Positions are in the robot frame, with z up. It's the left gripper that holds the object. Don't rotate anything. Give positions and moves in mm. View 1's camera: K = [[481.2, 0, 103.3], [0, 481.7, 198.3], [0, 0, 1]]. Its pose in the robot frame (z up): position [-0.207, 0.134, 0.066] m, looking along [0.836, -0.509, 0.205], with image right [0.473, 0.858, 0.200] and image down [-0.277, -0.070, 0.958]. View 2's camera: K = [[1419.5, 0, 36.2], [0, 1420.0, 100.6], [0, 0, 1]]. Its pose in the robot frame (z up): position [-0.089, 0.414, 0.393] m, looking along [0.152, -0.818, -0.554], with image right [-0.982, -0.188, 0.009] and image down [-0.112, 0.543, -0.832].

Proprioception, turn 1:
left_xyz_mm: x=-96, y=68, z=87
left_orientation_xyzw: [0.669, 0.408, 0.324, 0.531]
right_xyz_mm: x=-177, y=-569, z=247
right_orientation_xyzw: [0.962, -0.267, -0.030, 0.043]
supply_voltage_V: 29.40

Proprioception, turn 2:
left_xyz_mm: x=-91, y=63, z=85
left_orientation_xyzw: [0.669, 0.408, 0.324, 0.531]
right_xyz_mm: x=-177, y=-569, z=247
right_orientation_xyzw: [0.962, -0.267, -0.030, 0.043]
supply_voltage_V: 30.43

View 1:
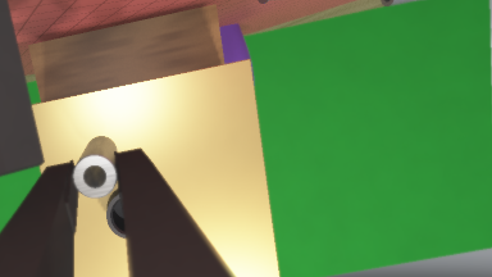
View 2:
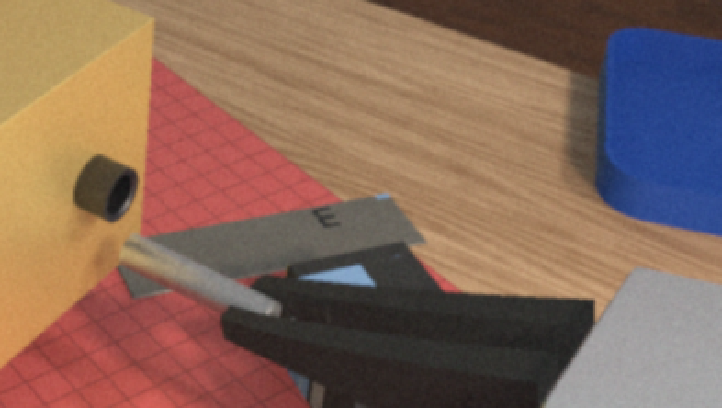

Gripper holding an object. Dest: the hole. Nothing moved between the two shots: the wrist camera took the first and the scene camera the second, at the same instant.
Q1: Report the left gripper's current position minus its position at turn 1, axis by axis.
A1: x=5, y=-5, z=-2

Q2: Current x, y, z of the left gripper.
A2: x=-91, y=63, z=85
